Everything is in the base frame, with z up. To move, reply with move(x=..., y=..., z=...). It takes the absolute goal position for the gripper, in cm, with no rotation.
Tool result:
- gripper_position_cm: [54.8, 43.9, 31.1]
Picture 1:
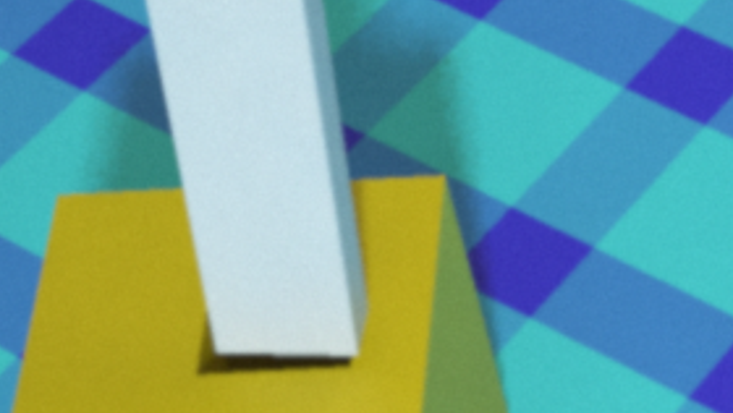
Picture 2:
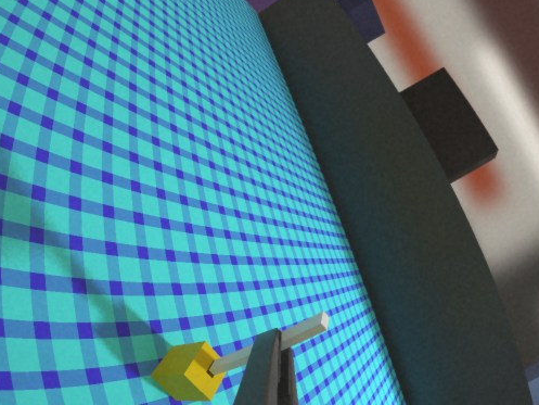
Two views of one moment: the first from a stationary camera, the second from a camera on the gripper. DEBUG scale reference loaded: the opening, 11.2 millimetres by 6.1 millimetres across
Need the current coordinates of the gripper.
[54.8, 43.9, 31.1]
